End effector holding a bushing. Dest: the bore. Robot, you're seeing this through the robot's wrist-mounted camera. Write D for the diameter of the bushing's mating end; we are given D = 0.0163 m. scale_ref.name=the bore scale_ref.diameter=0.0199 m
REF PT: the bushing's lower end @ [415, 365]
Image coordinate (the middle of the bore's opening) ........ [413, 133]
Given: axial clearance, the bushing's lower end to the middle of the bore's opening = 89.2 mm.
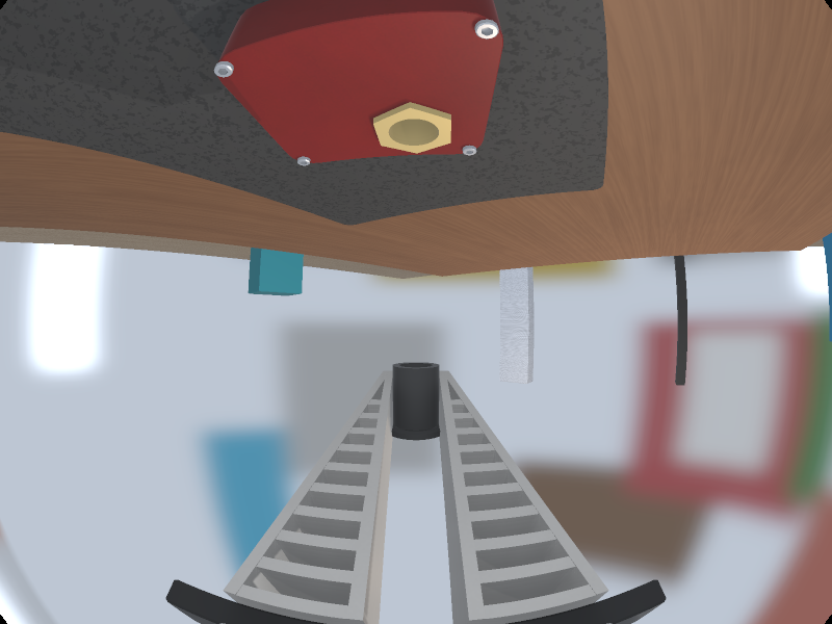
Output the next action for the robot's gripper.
It's lined up and straight, so slide it straight in.

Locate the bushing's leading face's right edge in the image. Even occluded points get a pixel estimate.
[439, 365]

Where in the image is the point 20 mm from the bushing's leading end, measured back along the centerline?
[415, 420]

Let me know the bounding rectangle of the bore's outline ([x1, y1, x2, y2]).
[388, 118, 438, 145]

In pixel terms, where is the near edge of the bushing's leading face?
[416, 368]

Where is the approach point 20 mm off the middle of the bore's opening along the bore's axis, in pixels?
[413, 176]

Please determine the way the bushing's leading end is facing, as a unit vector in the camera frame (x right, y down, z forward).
[0.00, -1.00, 0.03]

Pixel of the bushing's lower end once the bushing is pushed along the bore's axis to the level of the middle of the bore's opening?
[416, 133]

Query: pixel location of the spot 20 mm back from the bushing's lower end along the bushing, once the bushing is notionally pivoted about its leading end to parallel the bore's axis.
[415, 420]
